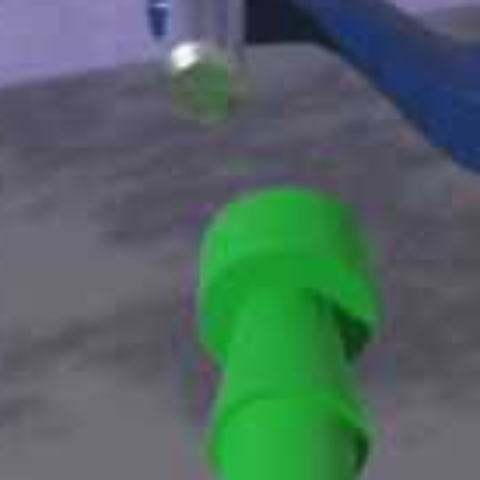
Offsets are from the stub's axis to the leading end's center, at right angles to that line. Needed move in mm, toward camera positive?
12.7 mm
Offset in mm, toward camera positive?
-12.7 mm
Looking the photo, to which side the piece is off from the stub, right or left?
Right
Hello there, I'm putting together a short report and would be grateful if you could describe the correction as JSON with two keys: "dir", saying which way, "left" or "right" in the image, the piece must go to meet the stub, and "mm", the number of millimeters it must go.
{"dir": "left", "mm": 8.3}
